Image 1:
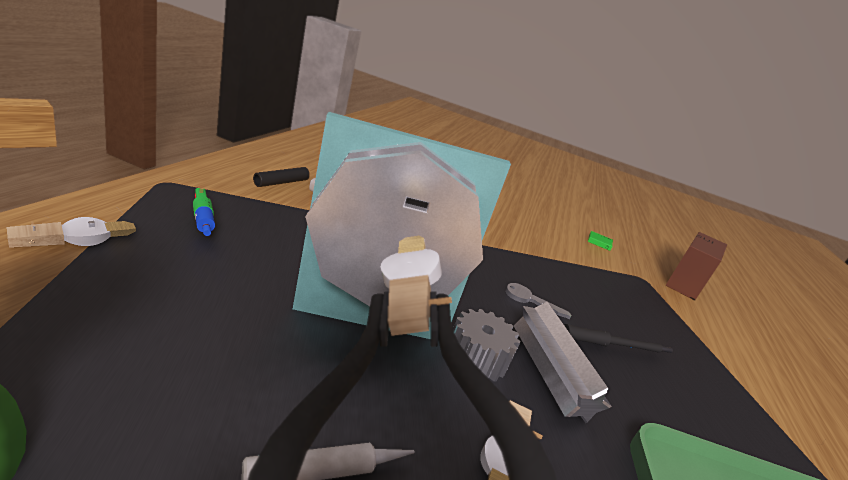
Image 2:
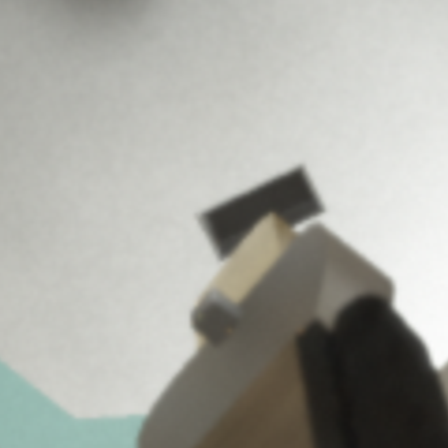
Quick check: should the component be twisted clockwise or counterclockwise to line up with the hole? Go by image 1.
clockwise
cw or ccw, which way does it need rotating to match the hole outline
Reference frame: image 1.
cw
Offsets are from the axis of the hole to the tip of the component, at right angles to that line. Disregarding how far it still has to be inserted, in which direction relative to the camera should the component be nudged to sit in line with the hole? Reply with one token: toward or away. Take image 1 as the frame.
toward
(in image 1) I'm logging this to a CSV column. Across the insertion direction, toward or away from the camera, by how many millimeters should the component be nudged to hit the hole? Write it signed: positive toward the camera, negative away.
5
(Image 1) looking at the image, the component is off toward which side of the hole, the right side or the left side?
the left side
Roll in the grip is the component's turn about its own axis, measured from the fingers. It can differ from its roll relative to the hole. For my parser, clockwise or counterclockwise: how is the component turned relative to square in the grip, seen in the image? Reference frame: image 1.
counterclockwise
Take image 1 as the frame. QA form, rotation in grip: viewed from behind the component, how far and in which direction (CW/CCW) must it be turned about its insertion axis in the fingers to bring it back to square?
9° CW
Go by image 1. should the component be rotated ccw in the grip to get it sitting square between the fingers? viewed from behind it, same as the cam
no
